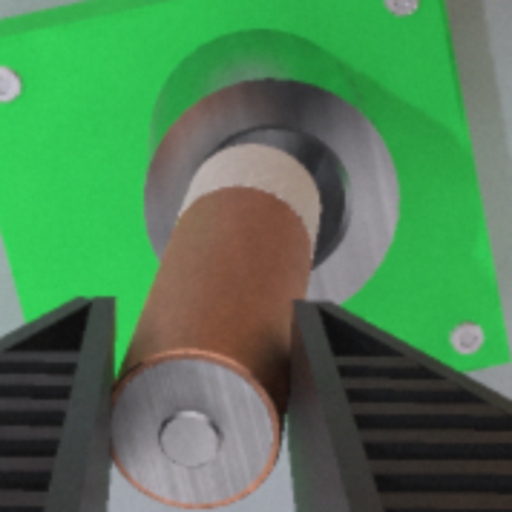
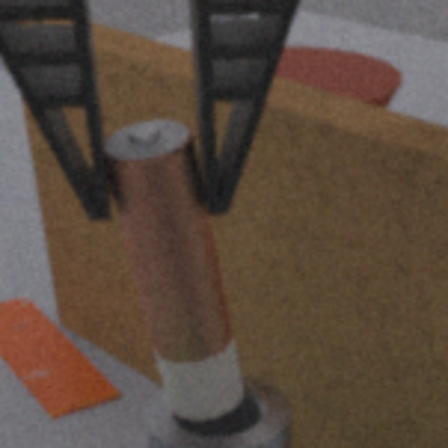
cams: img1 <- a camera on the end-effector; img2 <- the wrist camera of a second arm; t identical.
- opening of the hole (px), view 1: (272, 204)
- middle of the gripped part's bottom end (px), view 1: (254, 206)
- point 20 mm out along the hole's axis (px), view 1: (282, 259)
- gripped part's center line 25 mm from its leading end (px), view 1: (227, 302)
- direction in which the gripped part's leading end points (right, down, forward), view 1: [0.06, -0.36, 0.93]
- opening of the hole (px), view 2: (218, 410)
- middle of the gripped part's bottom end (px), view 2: (206, 396)
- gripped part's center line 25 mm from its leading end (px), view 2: (179, 281)
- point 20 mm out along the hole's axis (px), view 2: (213, 314)
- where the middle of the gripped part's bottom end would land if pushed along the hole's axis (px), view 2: (207, 409)
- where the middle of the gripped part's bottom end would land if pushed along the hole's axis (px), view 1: (253, 198)
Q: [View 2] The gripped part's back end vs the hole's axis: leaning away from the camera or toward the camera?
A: toward
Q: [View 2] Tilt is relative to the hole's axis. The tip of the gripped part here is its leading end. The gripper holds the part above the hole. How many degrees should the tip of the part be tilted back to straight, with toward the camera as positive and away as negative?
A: +6°
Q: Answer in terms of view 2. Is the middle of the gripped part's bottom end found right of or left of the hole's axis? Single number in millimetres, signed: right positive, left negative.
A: -2.1
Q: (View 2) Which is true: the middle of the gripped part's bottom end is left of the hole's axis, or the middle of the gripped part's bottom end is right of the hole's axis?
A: left
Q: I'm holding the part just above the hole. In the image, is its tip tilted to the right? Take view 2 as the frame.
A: Yes
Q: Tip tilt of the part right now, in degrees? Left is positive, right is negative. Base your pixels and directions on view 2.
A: -7°
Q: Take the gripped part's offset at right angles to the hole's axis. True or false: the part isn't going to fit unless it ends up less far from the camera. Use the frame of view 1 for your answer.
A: False
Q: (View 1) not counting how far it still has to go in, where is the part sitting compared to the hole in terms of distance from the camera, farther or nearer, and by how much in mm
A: nearer, 0.9 mm
